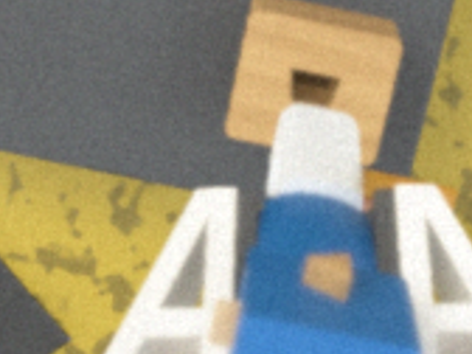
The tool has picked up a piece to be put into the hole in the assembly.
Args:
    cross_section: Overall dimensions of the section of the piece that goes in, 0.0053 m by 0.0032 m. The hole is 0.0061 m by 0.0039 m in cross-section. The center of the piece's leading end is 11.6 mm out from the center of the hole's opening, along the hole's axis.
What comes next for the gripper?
It's lined up and straight, so push it straight in.
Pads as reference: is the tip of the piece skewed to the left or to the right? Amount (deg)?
0°
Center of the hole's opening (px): (313, 88)
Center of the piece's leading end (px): (314, 120)
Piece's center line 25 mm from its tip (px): (315, 209)
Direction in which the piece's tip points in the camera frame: [0.01, -0.22, 0.98]
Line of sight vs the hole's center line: 17°
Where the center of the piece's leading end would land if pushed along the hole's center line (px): (313, 88)
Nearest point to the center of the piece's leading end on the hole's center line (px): (313, 120)
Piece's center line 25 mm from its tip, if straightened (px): (315, 210)
